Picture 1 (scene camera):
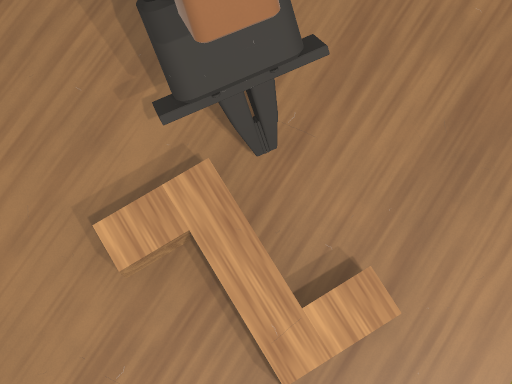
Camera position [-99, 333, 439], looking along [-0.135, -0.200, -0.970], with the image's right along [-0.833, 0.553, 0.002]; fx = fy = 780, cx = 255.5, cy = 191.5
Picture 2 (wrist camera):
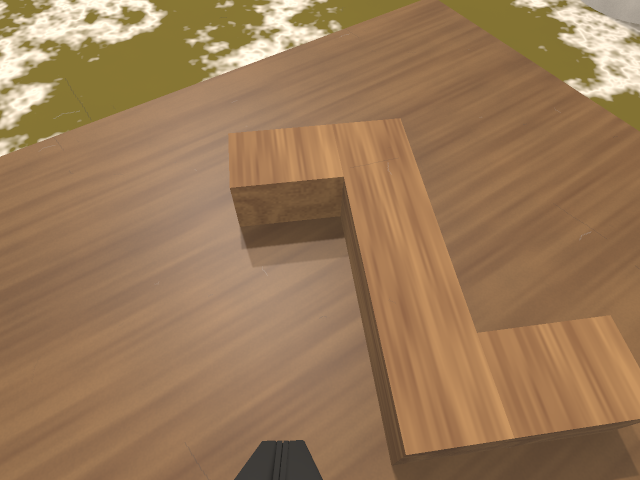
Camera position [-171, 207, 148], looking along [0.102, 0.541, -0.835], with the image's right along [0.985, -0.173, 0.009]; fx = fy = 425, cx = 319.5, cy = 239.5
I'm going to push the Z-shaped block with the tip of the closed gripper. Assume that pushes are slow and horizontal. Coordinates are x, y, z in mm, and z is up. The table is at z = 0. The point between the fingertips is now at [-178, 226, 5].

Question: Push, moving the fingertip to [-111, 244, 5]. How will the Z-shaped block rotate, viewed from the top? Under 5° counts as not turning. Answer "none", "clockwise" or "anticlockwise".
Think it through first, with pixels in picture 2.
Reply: The push goes from [283, 452] to [469, 356].
In picture 2, it goes mostly right.
The center of mass is at [396, 264]. Projected to the push's height, it's at [393, 273].
The push's line passes below the center of mass.
Pushing right, below the center of mass, turns it counterclockwise.
Answer: anticlockwise
